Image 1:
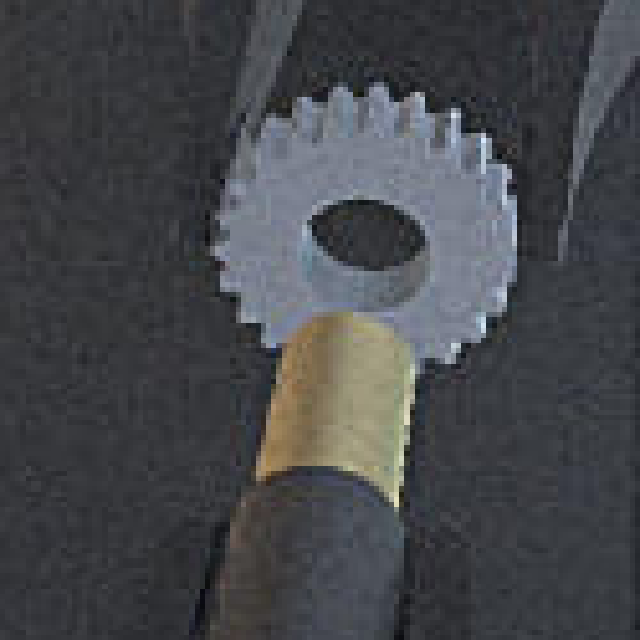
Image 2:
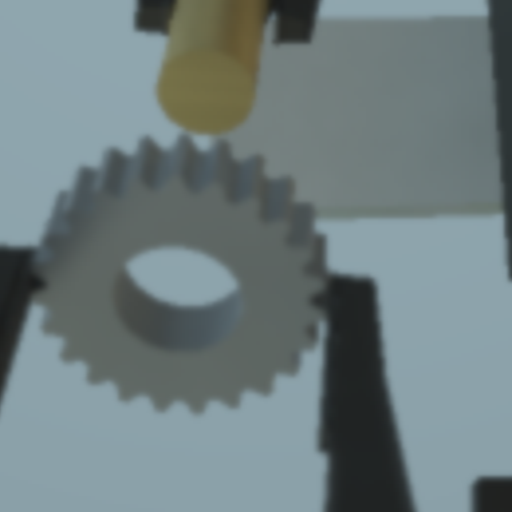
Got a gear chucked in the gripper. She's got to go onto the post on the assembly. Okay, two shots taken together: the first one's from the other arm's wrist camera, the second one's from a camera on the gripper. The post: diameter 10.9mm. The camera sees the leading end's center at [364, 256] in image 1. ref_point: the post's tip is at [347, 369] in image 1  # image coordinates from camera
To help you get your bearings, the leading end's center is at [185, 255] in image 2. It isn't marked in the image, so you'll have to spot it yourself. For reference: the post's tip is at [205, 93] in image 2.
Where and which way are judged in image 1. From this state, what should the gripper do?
Move the gear 4 mm towards the camera. Then slide it straight on.
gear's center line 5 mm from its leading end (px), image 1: [368, 229]
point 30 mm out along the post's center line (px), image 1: [376, 198]
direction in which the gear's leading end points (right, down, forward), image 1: [-0.07, 0.34, -0.94]
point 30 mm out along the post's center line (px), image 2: [174, 253]
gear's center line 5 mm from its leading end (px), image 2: [180, 285]
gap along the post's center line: 25 mm
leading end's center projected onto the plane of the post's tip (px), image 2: [210, 121]
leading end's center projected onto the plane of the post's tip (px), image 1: [338, 406]

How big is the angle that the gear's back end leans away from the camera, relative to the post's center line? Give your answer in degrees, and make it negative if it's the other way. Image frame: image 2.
-1
